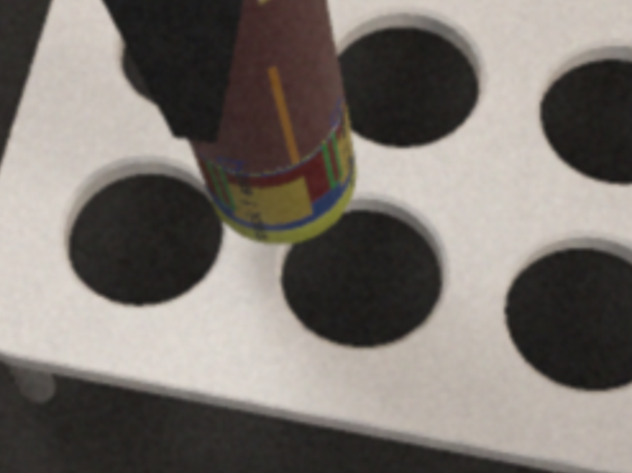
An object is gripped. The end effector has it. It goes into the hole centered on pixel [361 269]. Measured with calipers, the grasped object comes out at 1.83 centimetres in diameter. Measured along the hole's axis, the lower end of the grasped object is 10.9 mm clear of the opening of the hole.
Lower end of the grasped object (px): (282, 178)
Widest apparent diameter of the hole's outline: 165 px
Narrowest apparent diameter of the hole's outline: 149 px
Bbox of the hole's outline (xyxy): [279, 196, 444, 345]
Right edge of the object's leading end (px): (357, 174)
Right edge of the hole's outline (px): (444, 269)
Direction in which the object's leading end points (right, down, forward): [0.18, 0.34, 0.92]
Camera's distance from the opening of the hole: 18.2 cm
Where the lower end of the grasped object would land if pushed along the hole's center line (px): (284, 218)
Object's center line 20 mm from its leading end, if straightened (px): (278, 91)
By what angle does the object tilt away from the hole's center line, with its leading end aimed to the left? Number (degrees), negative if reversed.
-6
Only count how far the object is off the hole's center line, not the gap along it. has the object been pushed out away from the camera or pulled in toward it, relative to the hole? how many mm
pushed out away from the camera, 7.3 mm
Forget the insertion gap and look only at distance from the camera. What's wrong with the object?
Too far from the camera.
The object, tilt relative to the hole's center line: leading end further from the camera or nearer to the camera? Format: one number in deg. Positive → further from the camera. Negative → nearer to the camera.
0
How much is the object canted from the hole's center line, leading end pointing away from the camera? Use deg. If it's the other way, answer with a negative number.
0
